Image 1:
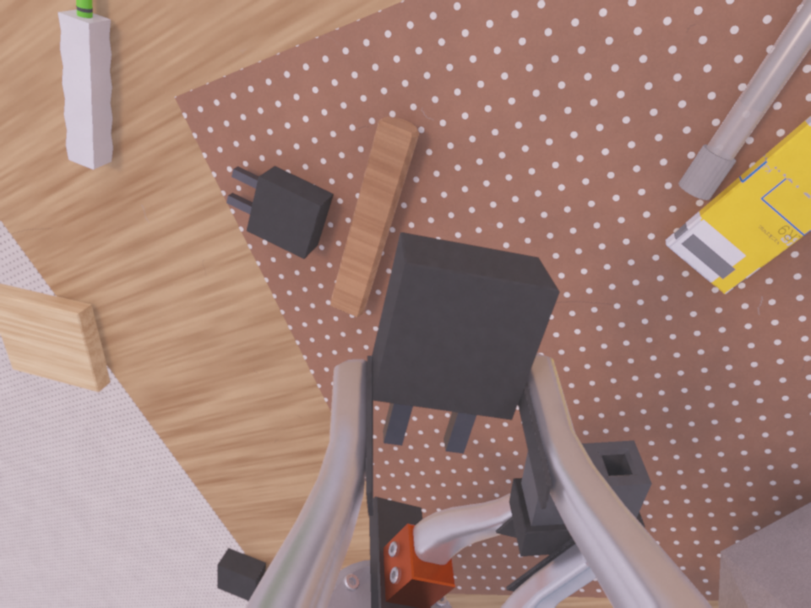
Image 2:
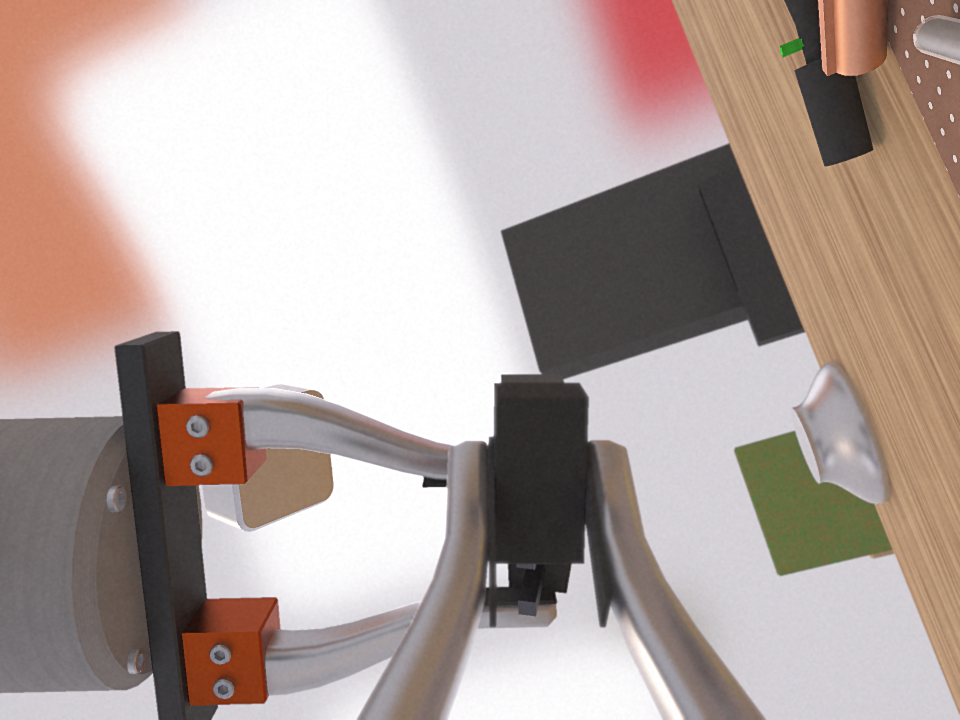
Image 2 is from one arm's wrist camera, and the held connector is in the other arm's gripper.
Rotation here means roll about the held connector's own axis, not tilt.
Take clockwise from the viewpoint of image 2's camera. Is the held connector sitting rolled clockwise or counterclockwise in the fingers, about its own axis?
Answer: Clockwise
